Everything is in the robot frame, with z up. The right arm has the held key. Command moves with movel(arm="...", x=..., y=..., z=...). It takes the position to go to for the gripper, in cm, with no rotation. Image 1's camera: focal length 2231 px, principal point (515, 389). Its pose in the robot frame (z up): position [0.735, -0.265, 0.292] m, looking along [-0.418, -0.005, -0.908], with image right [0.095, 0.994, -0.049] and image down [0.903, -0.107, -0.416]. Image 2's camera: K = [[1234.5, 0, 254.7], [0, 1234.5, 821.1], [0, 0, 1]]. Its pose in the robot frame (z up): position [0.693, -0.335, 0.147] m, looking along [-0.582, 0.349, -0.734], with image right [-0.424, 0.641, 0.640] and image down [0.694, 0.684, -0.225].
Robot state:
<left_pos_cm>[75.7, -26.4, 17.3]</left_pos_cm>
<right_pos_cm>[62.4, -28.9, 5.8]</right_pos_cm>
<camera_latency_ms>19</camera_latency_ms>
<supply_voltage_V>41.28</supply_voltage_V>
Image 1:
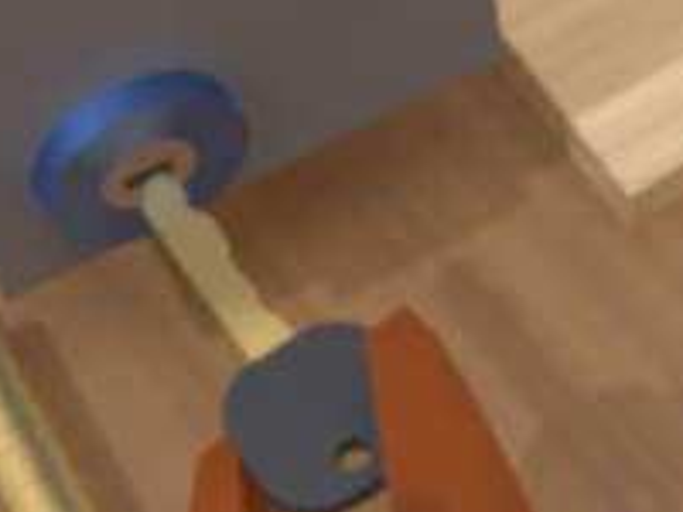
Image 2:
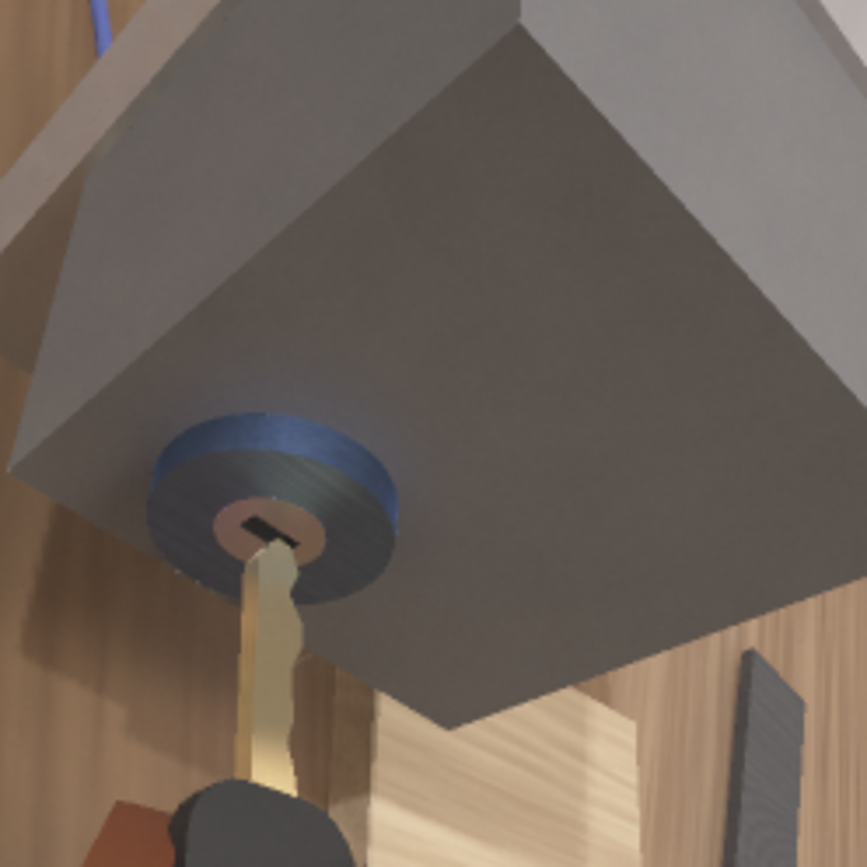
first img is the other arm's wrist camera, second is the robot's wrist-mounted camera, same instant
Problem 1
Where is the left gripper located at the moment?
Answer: [75.7, -26.4, 17.3]
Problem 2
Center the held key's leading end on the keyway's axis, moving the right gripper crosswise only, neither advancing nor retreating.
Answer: movel(arm="right", x=62.4, y=-28.9, z=5.6)
